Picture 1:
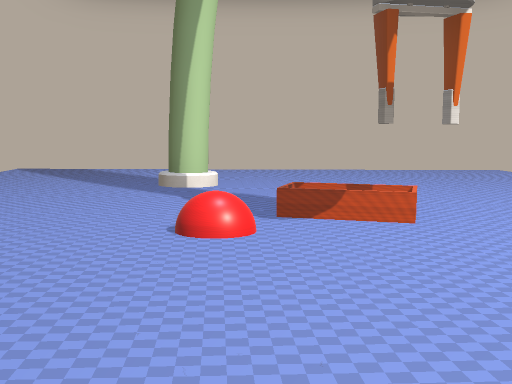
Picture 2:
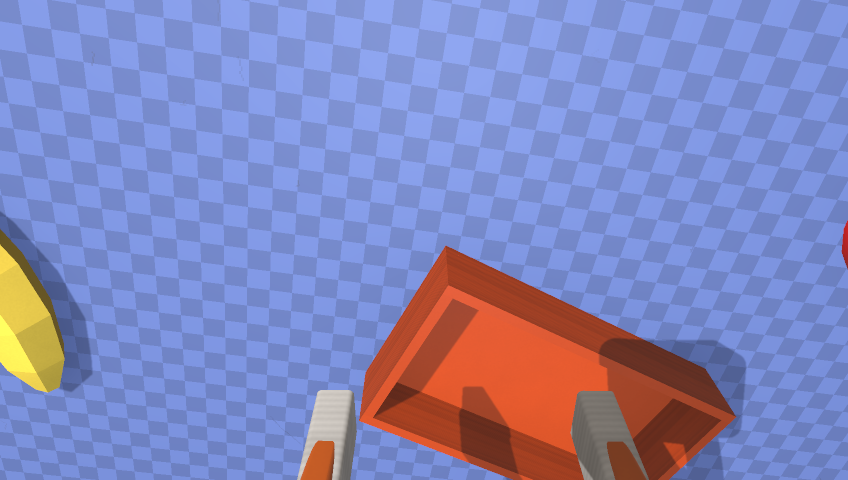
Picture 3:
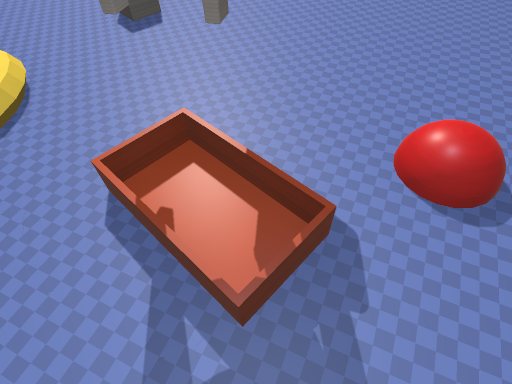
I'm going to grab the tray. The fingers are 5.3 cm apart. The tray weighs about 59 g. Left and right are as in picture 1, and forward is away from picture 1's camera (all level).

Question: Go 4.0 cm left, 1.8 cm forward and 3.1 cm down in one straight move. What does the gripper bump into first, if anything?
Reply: Nothing
